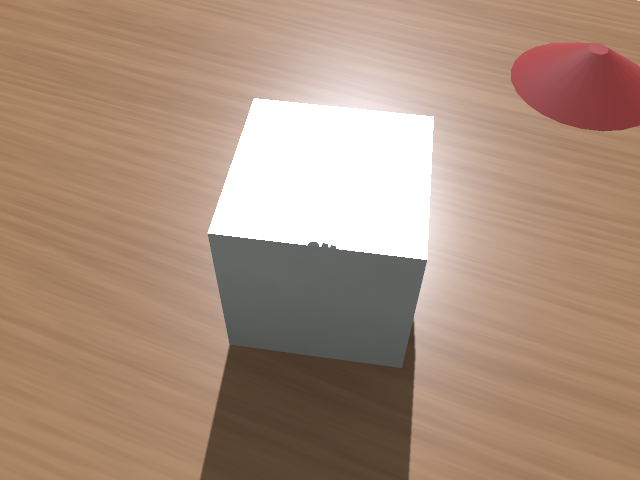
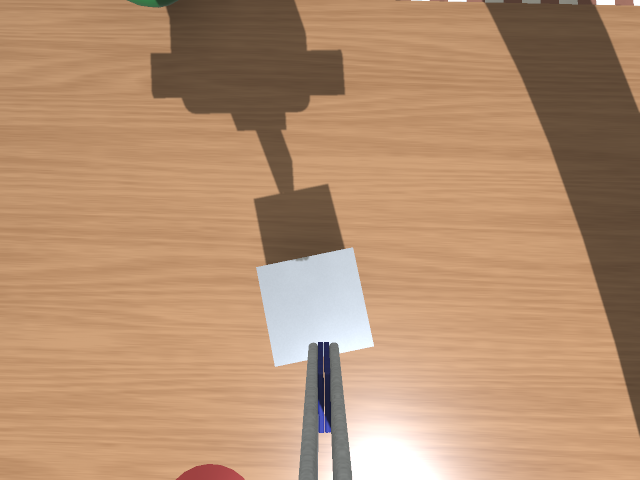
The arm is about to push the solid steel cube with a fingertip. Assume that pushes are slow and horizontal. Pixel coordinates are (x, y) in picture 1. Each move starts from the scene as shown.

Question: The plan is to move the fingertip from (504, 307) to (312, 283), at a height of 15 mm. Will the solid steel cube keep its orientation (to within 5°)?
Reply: No.

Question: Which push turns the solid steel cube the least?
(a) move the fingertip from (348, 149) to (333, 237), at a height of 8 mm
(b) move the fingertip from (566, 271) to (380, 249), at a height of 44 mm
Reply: (a)
